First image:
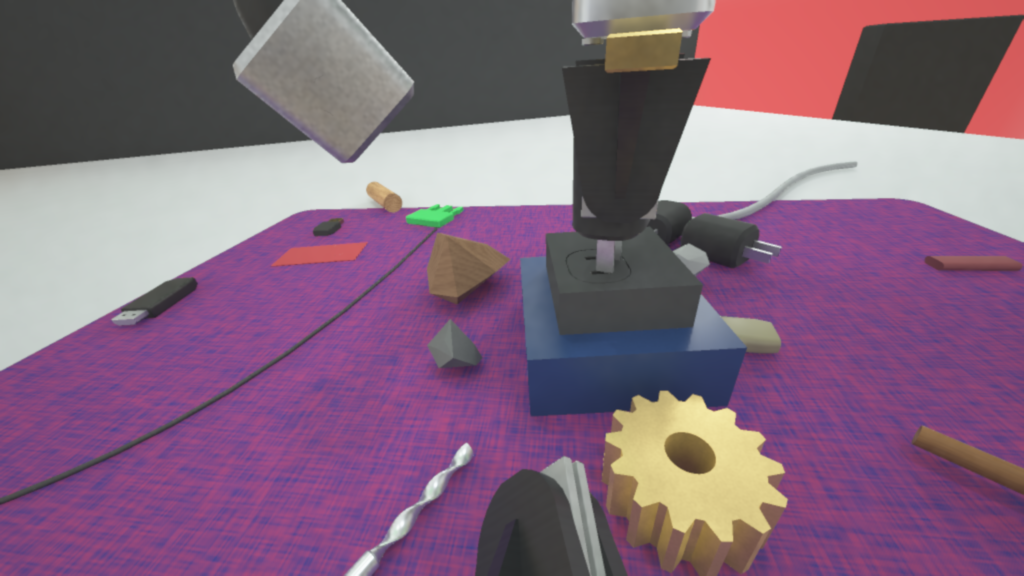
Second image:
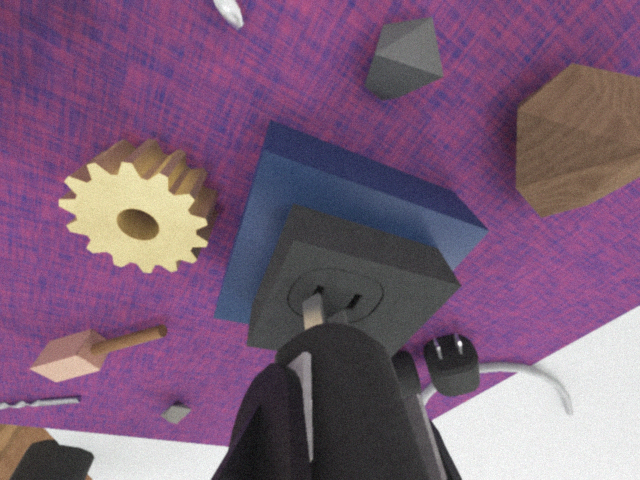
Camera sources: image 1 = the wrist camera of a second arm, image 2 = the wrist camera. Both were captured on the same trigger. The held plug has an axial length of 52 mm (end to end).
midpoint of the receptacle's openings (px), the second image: (335, 298)
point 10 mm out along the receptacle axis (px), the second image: (340, 325)
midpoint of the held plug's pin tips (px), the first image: (608, 265)
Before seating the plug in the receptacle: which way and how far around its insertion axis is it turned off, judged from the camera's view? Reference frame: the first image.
clockwise 27°
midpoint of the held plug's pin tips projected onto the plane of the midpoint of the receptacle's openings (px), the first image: (608, 266)
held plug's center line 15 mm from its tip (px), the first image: (610, 229)
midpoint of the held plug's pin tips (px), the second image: (324, 306)
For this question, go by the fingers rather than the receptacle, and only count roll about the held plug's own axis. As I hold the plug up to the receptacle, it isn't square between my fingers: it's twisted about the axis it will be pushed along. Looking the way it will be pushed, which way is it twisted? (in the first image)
Clockwise
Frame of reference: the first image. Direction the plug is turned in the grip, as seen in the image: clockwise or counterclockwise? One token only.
clockwise
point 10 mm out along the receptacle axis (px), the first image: (598, 242)
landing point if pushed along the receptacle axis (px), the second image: (324, 305)
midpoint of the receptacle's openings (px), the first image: (597, 264)
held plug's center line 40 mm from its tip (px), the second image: (350, 456)
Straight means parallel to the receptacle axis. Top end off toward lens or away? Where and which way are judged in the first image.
away
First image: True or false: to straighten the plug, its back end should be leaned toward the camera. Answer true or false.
true
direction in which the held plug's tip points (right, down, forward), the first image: [0.06, 0.89, 0.46]
